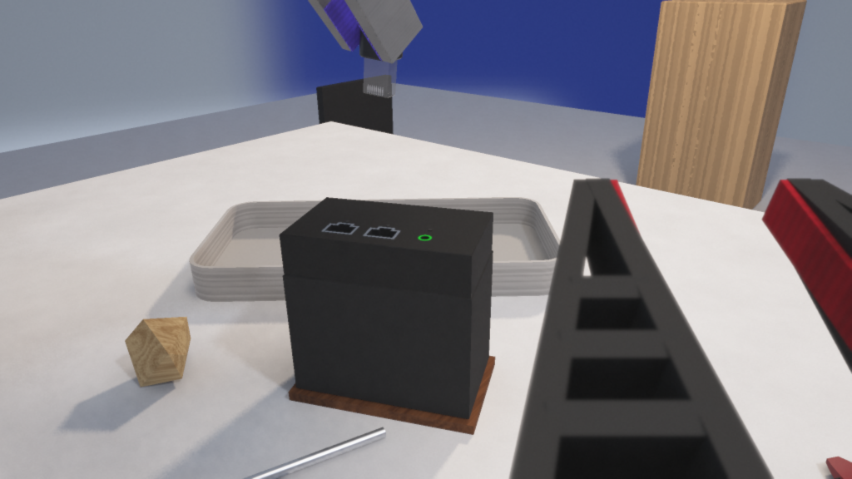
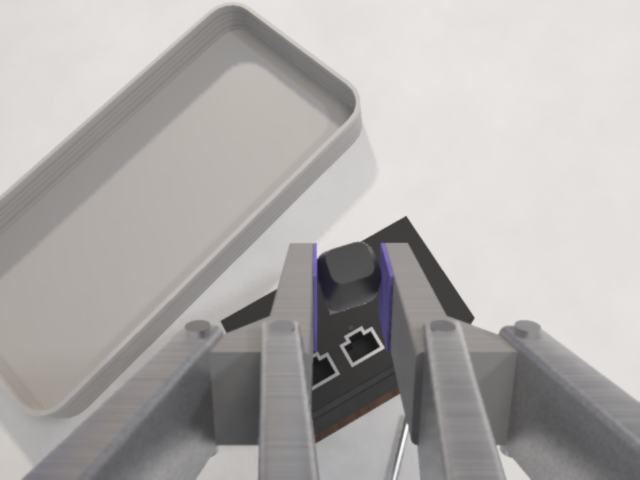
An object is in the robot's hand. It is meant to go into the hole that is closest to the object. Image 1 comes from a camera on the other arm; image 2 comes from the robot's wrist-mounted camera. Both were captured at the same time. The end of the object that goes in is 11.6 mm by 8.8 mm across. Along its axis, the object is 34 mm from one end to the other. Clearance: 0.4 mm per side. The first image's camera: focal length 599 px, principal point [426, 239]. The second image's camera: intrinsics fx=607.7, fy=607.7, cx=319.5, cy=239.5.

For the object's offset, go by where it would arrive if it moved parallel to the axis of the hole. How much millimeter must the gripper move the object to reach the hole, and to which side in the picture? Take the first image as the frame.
1 mm to the left
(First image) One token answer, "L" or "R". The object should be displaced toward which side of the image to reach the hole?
L
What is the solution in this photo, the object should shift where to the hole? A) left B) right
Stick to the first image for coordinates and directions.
A
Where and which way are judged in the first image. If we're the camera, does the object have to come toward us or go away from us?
toward us
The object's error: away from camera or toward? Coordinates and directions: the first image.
Away from the camera.
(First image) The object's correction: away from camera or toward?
Toward the camera.
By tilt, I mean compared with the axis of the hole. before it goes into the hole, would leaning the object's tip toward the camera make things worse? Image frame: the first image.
no
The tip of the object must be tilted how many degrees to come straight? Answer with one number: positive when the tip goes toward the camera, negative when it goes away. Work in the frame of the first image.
+4.0°
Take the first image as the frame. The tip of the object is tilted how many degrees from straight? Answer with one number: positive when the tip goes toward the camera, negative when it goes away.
-4.0°
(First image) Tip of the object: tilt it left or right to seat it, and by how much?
Right by 5.0°
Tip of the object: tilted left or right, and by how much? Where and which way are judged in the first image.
Left by 5.0°
